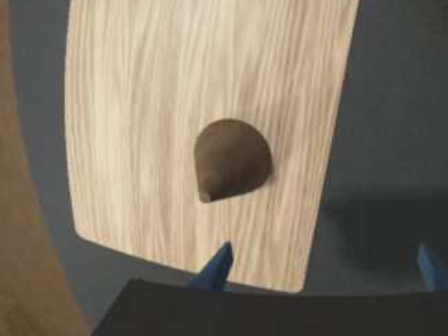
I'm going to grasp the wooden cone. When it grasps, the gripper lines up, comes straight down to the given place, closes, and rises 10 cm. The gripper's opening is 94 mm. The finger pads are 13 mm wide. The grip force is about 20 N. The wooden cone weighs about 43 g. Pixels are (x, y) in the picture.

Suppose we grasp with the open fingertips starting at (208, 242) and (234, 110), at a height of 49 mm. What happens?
It's held firmly, and lifts cleanly.
